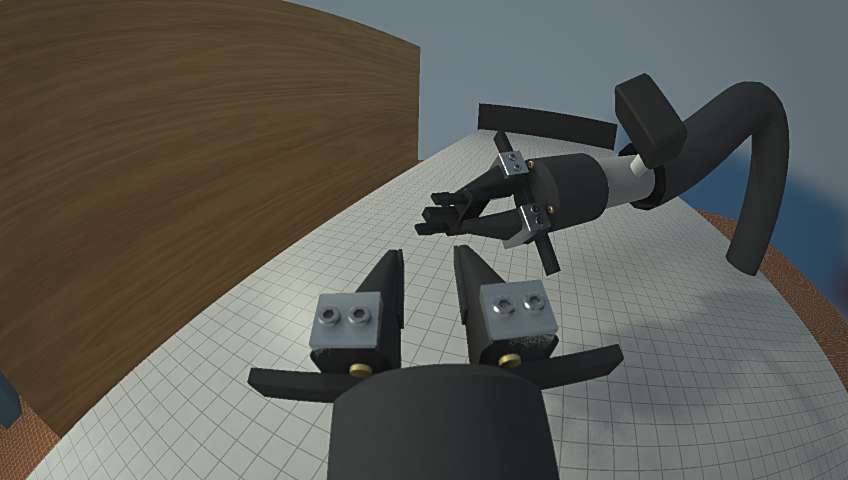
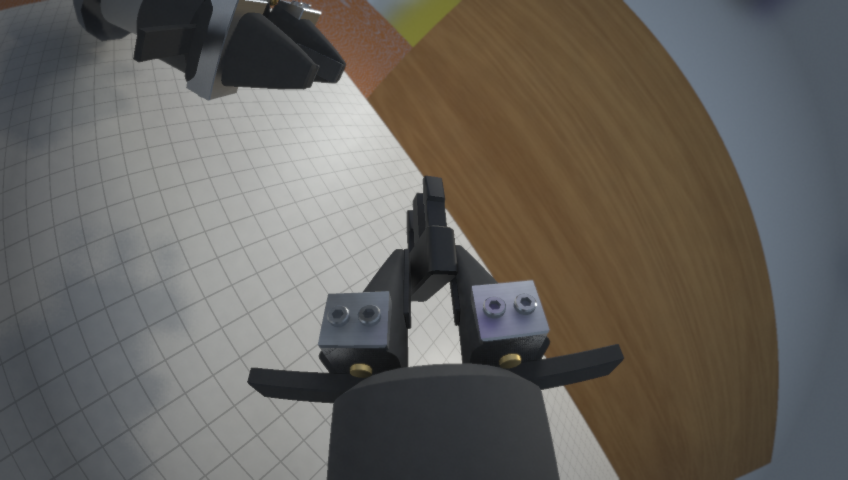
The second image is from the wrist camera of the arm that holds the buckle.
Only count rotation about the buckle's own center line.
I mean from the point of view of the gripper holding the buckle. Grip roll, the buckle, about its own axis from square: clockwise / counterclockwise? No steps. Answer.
Clockwise
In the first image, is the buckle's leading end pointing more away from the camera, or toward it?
Toward
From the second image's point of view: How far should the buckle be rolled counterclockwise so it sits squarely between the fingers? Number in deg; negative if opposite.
19
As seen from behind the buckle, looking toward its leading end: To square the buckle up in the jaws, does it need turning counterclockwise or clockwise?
Counterclockwise
